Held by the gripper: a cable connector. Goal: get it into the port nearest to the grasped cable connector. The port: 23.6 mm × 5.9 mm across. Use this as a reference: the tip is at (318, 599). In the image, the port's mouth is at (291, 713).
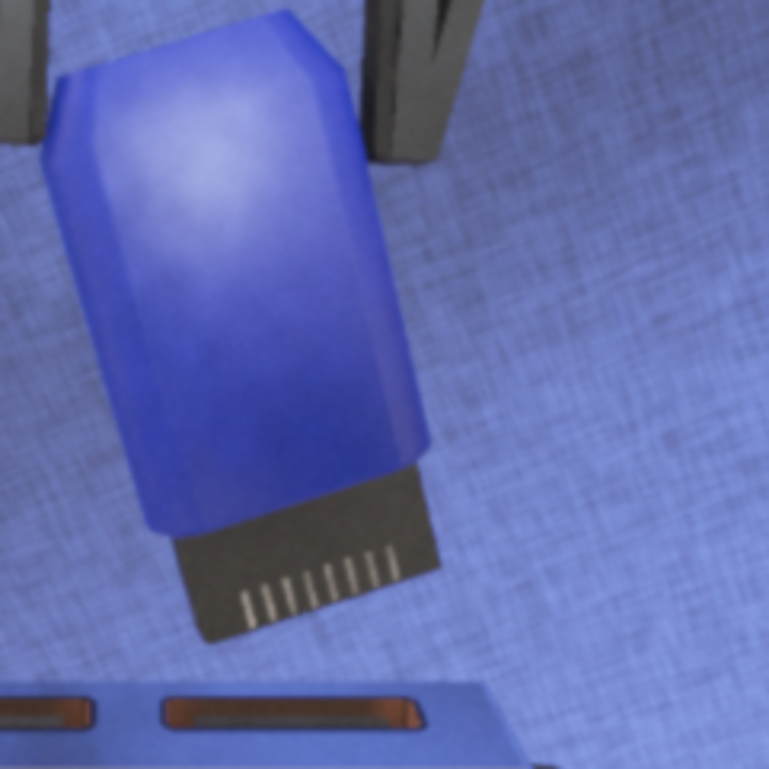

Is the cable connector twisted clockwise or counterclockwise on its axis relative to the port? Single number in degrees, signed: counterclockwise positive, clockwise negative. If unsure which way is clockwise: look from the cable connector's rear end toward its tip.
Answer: 9
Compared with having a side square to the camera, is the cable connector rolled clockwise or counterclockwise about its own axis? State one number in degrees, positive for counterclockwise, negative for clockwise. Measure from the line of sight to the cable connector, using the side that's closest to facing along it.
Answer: 11
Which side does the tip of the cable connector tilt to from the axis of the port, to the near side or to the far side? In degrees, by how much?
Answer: 0°
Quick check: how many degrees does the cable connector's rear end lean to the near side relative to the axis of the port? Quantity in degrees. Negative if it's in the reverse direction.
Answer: 0
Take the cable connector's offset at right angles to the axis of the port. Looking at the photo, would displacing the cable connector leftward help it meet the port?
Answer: Yes
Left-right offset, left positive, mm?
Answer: -2.0 mm
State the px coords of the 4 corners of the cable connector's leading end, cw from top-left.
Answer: (194, 628), (424, 552), (445, 569), (206, 648)
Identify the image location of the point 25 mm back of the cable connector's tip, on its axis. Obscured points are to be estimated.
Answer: (250, 343)
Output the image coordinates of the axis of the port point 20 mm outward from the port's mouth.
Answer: (300, 515)
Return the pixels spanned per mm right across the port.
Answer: 10.6
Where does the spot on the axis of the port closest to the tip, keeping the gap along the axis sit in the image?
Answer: (296, 601)
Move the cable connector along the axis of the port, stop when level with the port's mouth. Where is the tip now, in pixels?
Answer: (312, 711)
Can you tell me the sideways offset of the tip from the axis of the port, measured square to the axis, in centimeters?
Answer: 0.21
